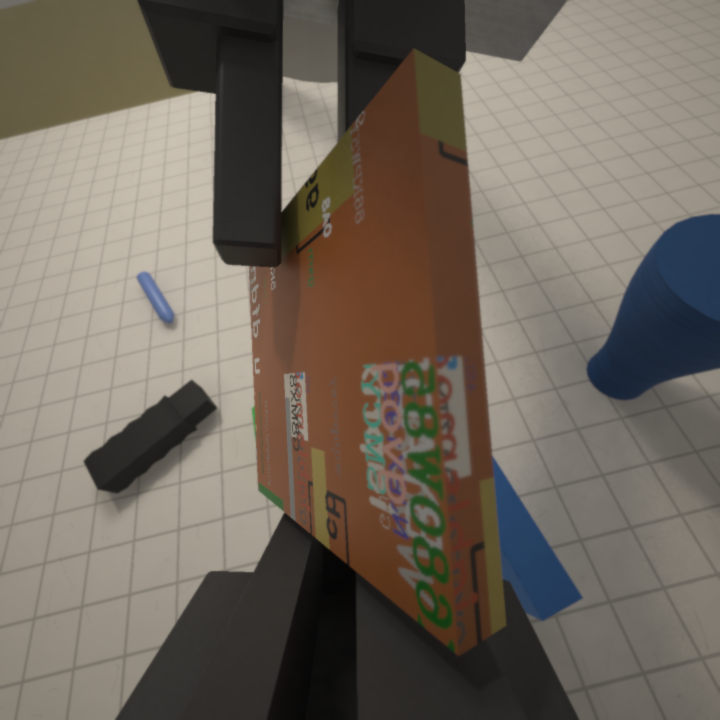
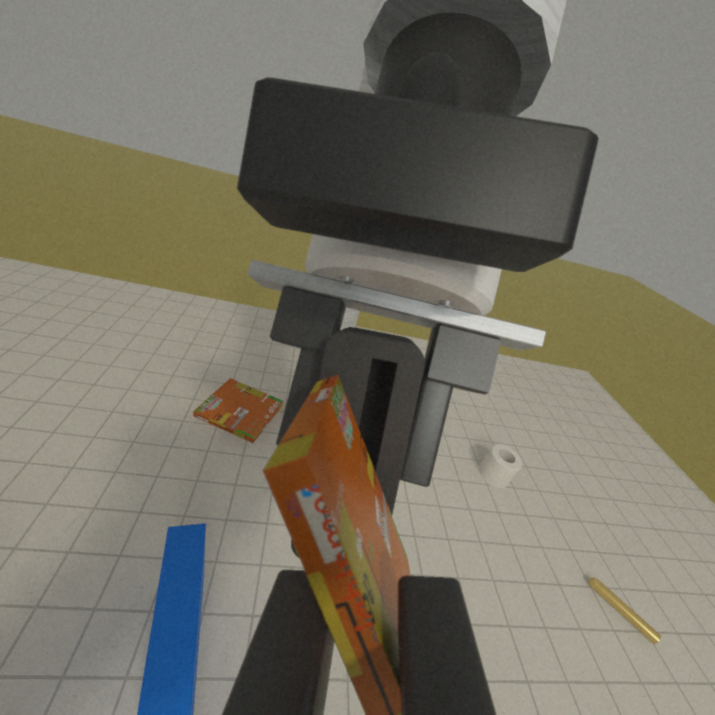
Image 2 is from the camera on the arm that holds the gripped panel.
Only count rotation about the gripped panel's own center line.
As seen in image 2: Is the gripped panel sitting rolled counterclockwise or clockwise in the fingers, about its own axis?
Counterclockwise
